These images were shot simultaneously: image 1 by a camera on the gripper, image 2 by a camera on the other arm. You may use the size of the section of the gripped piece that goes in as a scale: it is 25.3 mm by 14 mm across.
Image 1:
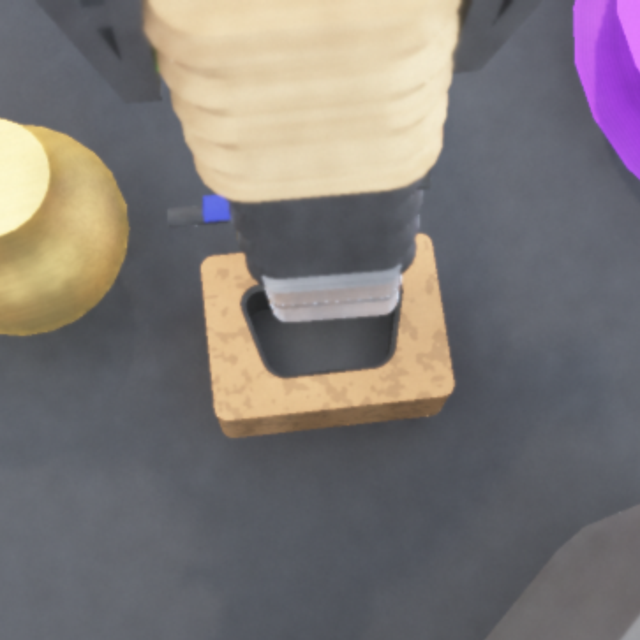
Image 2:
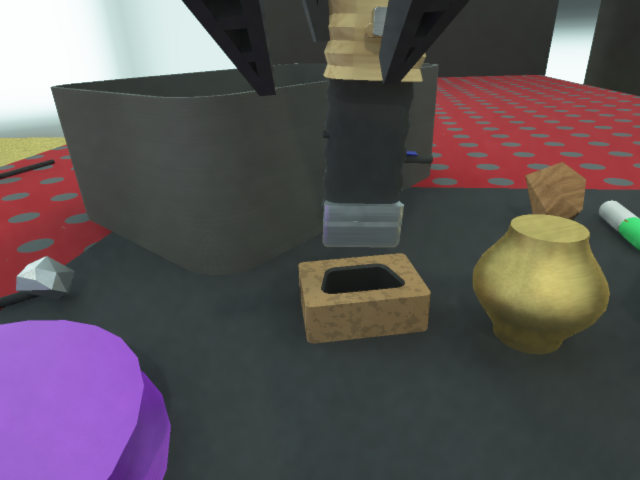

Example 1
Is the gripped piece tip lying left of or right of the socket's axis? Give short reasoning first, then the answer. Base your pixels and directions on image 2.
Tip at (358, 238), socket at (360, 277)
Gap along the axis ≈ 16.5 mm
Pushed straight in, it lands at (358, 280)
Its miss has a component of 1.9 px left
Scale that way ≈ 2.81 px/mm
Offset = 1.9 / 2.81 = 0.7 mm
=> Left
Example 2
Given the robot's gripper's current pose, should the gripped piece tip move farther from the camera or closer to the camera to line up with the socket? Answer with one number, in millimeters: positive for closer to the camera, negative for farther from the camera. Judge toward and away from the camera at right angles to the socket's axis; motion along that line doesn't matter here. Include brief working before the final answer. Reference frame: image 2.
Image 2: tip at (358, 238), socket at (360, 277)
Image 1: tip at (333, 279), socket at (325, 324)
Let g be the gap along the axis, d the offset away from image 2's camera, and s the offset to the right in image 2
s ≈ -0.7 mm
In image 2 it looks 13.1 mm out along the axis: 0.86 g + 0.51 d = 13.1
In image 1 it looks 7.4 mm out along the axis: 0.33 g - 0.95 d + 0.02 s = 7.4
Solving: g = 16.5 mm, d = -2.1 mm
=> -2.1
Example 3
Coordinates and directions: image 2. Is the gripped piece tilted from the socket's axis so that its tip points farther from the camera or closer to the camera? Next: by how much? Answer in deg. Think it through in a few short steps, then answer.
If it were straight, the gripped piece would be seen about 65° from end-on
It's seen about 66° from end-on
Its back end leans 66 - 65 = 1° farther from the camera, so its tip points closer to the camera
=> Closer, 1°
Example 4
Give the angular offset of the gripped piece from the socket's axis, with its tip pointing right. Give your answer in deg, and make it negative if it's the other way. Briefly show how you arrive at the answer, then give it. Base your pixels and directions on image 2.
Tip at (358, 238)
50 mm back along its center line: (371, 81)
If it were straight, that would be at (358, 81)
The difference has a component of 12.4 px right
At about 3.48 px/mm, that's 12.4 / 3.48 = 3.6 mm
Its back end leans asin(3.6 / 50) = 4° that way, so its tip points left
=> -4
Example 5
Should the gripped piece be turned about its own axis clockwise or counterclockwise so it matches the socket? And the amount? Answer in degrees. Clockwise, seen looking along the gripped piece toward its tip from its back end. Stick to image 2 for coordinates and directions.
Counterclockwise, 3°
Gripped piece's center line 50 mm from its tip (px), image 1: (315, 115)
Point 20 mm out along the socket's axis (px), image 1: (328, 283)
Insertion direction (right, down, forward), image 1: [0.02, 0.23, 0.97]
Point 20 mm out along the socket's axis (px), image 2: (360, 226)
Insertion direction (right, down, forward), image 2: [0.03, 0.90, 0.43]
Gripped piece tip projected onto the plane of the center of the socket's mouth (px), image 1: (330, 313)
